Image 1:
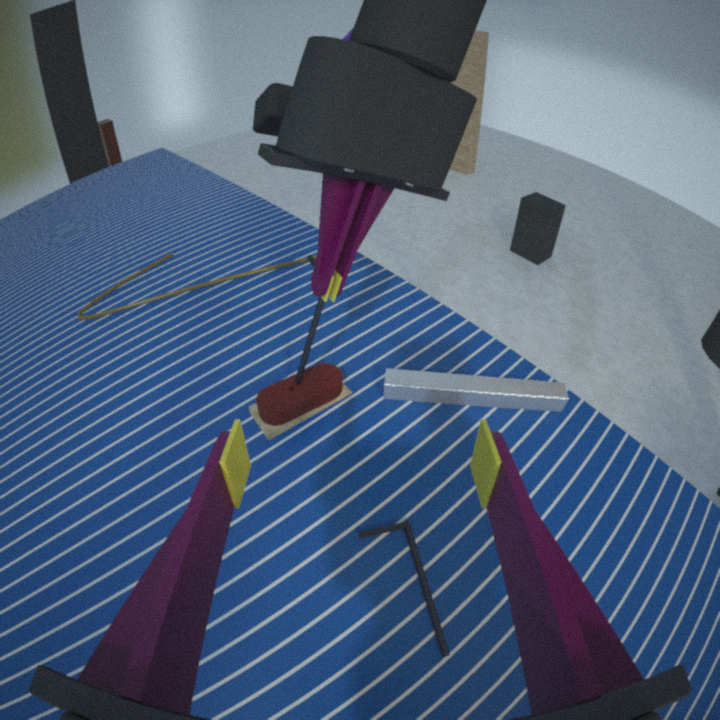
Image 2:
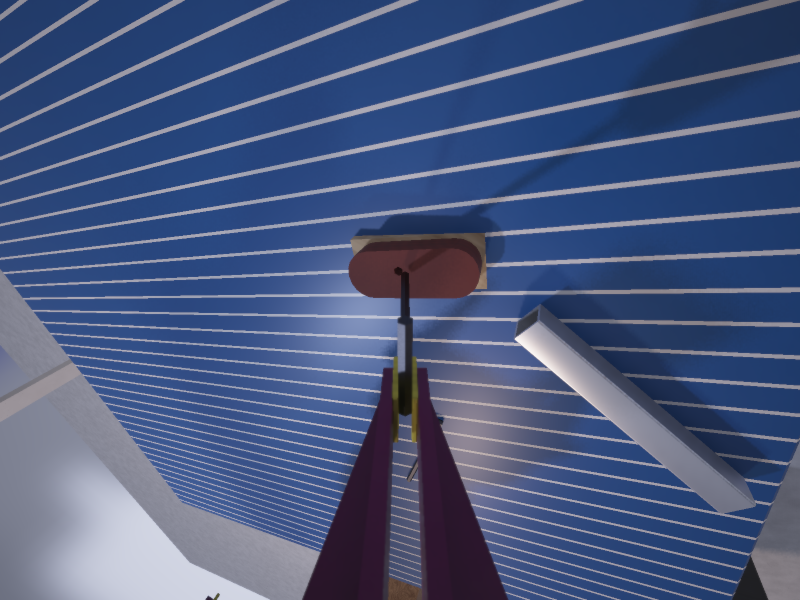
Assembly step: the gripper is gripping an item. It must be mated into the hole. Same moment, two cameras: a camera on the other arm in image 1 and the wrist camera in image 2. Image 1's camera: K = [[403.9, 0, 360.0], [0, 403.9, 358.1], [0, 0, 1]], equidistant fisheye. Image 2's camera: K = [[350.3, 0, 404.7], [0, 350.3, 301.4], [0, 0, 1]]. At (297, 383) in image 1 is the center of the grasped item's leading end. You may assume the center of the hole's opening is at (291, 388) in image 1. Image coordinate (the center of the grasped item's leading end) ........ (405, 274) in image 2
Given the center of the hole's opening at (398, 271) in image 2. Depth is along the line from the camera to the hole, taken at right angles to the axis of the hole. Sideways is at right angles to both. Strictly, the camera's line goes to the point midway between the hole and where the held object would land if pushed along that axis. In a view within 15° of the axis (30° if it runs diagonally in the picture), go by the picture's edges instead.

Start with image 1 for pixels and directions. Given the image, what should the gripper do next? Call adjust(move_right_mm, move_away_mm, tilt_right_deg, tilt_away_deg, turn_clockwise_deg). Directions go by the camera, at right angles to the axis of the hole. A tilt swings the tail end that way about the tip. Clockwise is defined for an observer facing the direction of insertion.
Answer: adjust(-3.7, -1.2, -15, -5, -9)
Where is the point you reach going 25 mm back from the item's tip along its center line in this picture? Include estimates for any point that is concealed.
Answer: (306, 352)
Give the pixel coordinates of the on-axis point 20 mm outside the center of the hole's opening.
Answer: (289, 365)
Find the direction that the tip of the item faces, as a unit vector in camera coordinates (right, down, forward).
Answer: [-0.31, 0.78, 0.55]
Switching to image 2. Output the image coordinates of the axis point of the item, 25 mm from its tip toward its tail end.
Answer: (405, 304)
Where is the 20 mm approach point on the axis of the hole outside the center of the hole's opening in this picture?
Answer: (384, 292)
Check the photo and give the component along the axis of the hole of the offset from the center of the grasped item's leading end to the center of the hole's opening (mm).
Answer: 2.7
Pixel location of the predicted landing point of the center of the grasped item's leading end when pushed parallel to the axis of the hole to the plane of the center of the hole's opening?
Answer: (406, 272)
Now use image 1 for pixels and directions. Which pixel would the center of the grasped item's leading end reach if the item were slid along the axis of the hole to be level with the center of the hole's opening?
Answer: (297, 386)
